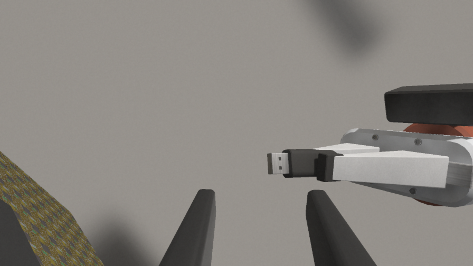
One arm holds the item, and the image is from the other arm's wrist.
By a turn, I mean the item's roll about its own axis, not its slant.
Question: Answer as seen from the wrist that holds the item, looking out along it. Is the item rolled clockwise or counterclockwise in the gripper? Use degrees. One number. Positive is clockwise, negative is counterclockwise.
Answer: 14
